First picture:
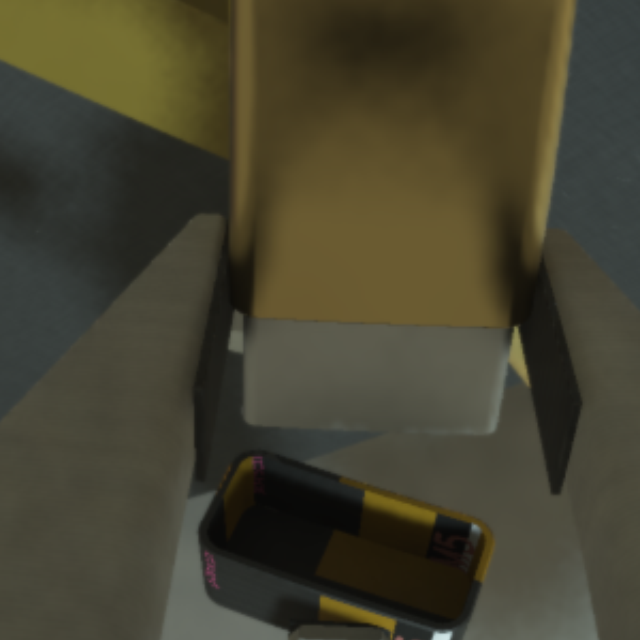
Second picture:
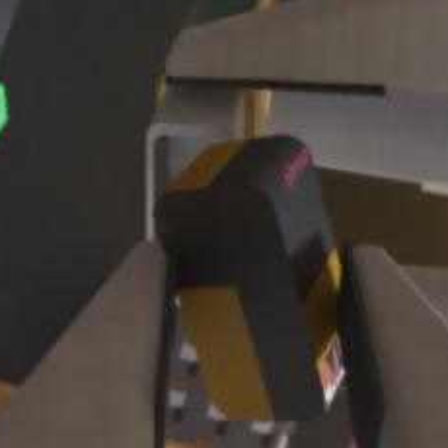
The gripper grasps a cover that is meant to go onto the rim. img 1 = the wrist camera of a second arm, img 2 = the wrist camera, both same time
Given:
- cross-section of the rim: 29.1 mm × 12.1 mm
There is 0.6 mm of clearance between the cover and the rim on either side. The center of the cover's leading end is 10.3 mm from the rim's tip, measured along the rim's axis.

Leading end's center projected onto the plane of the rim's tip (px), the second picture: [283, 215]
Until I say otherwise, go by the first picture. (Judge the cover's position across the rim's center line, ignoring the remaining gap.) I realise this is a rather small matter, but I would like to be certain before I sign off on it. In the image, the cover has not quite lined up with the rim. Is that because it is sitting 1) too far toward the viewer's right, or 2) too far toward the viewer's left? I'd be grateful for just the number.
2
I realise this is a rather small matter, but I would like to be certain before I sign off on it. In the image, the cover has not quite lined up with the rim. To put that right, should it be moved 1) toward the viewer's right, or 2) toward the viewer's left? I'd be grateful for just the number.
1
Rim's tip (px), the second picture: [189, 220]
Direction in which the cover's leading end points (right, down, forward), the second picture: [0.42, -0.34, 0.84]
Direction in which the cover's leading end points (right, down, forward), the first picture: [-0.01, -0.77, -0.63]
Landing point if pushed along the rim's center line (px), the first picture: [353, 474]
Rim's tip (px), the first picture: [370, 397]
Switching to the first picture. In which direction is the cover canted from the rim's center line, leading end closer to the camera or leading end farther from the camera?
Closer
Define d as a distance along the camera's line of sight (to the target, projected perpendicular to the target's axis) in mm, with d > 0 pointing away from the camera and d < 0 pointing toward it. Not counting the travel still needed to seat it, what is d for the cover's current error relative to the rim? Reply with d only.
-13
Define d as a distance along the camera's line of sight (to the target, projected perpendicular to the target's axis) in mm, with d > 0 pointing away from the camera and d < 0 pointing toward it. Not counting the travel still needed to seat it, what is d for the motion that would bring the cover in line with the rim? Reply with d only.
13
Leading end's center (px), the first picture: [346, 537]
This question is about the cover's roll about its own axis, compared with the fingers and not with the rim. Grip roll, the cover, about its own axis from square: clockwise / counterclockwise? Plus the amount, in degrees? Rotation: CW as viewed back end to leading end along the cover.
18.4° counterclockwise
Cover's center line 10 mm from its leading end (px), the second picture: [254, 292]
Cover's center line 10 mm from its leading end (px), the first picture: [342, 573]
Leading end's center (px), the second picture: [280, 253]
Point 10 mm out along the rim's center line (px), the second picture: [180, 256]
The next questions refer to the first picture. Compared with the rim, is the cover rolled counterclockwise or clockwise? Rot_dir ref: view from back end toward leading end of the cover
Counterclockwise
